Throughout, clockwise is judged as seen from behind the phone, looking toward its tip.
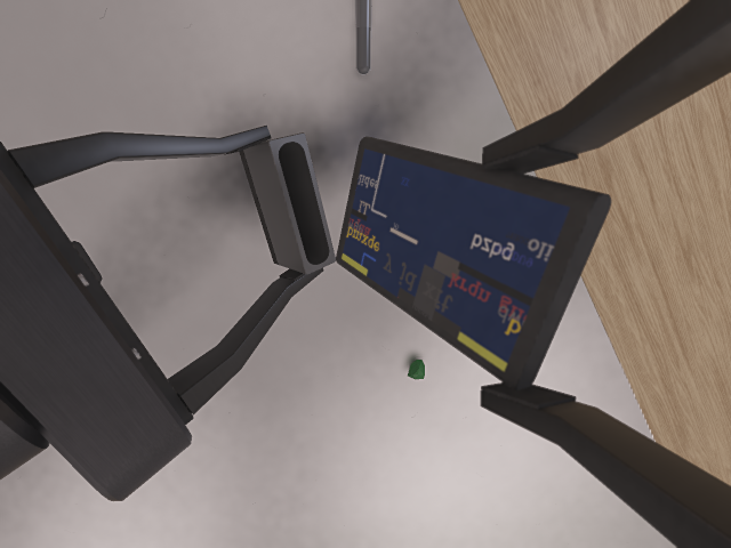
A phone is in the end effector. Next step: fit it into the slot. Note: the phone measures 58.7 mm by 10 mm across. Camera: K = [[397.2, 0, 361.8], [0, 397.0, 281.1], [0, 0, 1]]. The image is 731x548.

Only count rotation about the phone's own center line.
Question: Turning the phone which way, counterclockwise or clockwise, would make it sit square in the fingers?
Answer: clockwise
